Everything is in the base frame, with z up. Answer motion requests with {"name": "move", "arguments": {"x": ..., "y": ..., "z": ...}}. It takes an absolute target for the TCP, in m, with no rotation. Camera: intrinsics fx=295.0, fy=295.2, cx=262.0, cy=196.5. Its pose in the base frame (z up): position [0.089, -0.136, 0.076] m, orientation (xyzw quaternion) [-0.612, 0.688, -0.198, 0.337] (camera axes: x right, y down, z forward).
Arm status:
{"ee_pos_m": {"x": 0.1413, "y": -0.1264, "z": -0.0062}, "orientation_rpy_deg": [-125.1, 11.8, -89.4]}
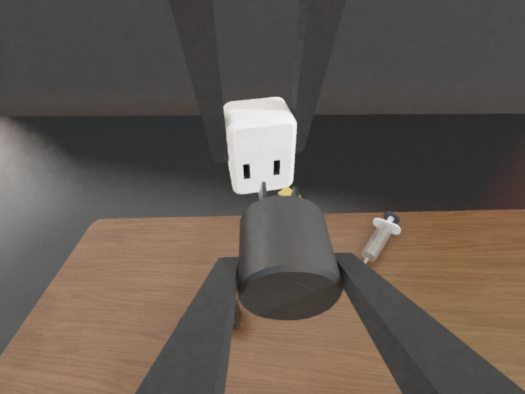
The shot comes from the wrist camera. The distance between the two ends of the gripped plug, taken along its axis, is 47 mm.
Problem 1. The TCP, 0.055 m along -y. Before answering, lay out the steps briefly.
Now at {"x": 0.1413, "y": -0.1264, "z": -0.0062}
Move by {"x": 0.0000, "y": -0.0550, "z": 0.0000}
x: 0.1413 + 0.0000 = 0.1413
y: -0.1264 - 0.0550 = -0.1814
z: -0.0062 + 0.0000 = -0.0062
So: {"name": "move", "arguments": {"x": 0.1413, "y": -0.1814, "z": -0.0062}}
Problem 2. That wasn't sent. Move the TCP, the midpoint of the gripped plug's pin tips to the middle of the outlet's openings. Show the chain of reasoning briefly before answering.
Now at {"x": 0.1413, "y": -0.1264, "z": -0.0062}
Move by {"x": 0.0102, "y": 0.0056, "z": 0.0031}
x: 0.1413 + 0.0102 = 0.1515
y: -0.1264 + 0.0056 = -0.1208
z: -0.0062 + 0.0031 = -0.0031
So: {"name": "move", "arguments": {"x": 0.1515, "y": -0.1208, "z": -0.0031}}
